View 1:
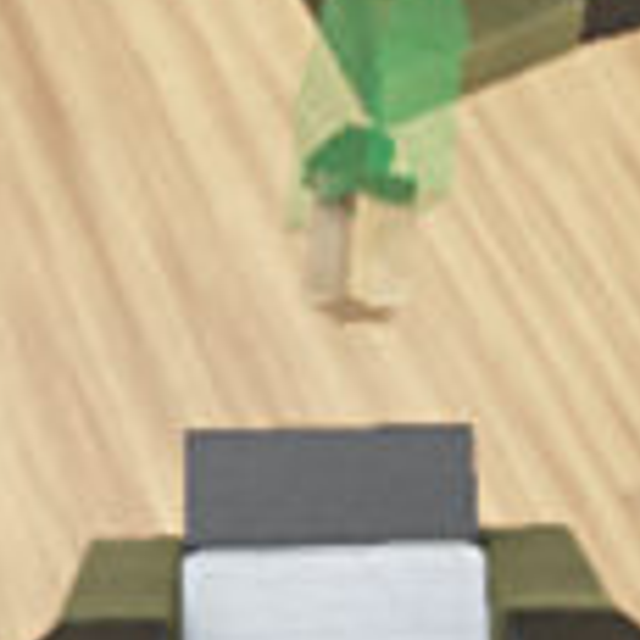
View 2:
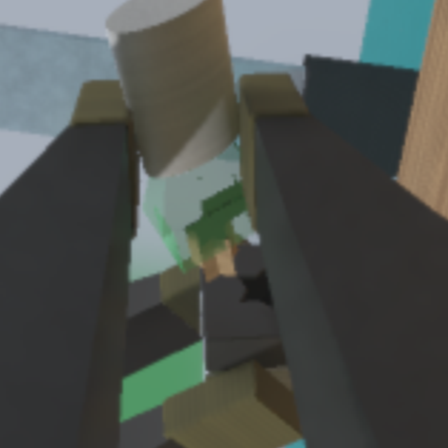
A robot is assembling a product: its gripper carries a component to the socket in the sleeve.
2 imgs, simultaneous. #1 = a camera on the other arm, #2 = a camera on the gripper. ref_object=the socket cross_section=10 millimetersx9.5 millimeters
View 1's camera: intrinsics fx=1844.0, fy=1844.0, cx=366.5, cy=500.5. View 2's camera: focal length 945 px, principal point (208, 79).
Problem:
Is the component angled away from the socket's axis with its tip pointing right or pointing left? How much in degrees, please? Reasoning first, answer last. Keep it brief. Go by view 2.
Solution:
Tip at (217, 263)
50 mm back along its center line: (180, 85)
If it were straight, that would be at (215, 56)
The difference has a component of 33.5 px left
At about 6.41 px/mm, that's 33.5 / 6.41 = 5.2 mm
Its back end leans asin(5.2 / 50) = 6° that way, so its tip points right
So: Right, 6°
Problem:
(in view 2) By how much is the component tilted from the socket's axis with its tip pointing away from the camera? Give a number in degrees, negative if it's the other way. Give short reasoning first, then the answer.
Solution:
If it were straight, the component would be seen about 40° from end-on
It's seen about 33° from end-on
Its back end leans 40 - 33 = 7° closer to the camera, so its tip points farther from the camera
So: 7
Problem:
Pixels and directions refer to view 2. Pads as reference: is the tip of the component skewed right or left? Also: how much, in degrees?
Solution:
Right, 7°
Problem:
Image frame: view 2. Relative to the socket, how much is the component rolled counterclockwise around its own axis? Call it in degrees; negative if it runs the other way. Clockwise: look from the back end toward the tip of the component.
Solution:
26
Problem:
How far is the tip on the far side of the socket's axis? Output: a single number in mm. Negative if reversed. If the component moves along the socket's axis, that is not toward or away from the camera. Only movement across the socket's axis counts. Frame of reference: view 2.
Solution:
-3.6
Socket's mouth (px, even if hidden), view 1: (328, 477)
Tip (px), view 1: (356, 312)
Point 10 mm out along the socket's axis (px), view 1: (324, 373)
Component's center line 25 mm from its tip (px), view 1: (379, 47)
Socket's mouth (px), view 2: (261, 287)
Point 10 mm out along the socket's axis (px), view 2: (263, 255)
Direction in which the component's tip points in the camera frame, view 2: [0.12, 0.69, 0.72]
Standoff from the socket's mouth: 11.5 mm
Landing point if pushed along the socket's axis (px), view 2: (217, 301)
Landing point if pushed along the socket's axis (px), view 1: (362, 436)
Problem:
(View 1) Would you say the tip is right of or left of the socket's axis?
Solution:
Right
